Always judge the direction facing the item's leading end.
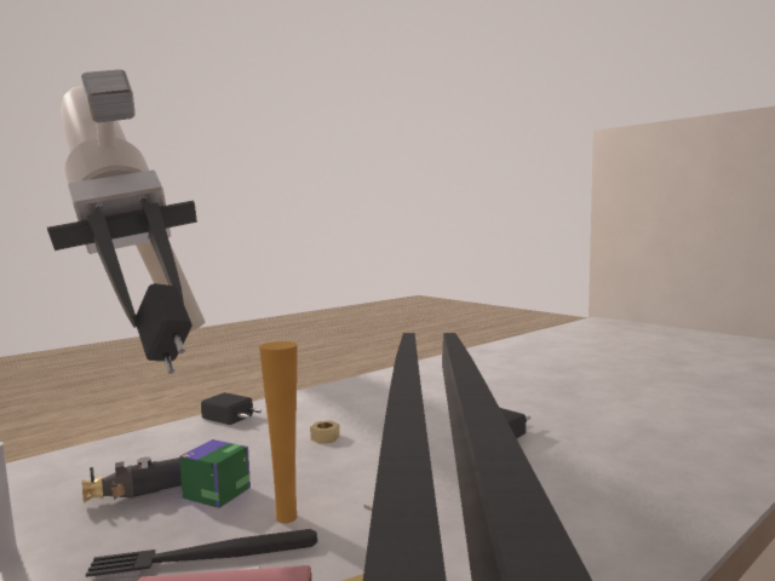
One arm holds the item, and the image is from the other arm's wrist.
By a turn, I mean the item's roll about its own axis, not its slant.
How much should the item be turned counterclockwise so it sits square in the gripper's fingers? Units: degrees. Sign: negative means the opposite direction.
28
